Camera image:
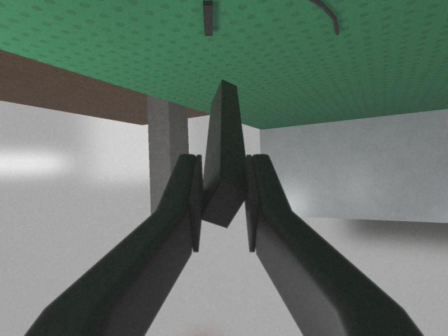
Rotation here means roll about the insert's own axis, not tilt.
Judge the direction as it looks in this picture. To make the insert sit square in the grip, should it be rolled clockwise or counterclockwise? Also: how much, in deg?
Counterclockwise, 24 degrees
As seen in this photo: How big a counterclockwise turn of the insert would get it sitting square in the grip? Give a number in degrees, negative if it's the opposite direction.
24
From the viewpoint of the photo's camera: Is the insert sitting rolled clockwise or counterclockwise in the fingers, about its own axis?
Clockwise
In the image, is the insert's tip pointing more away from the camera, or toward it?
Away
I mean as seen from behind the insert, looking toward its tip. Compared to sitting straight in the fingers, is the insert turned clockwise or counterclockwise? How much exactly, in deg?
Clockwise, 24 degrees
